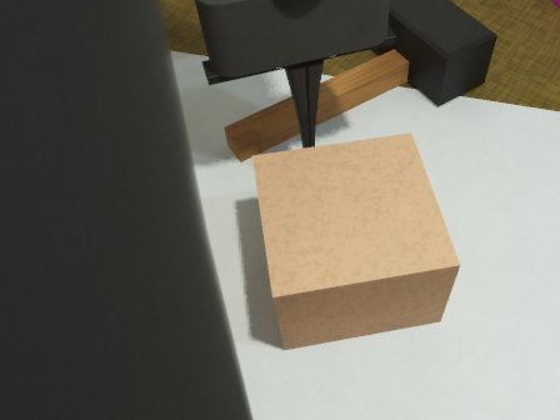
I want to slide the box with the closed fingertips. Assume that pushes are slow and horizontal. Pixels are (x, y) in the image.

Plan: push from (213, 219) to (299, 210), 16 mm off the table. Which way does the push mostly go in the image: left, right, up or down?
right

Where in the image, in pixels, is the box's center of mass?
(348, 240)

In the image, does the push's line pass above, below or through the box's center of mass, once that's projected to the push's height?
Above it

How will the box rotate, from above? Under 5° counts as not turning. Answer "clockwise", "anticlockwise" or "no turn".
clockwise
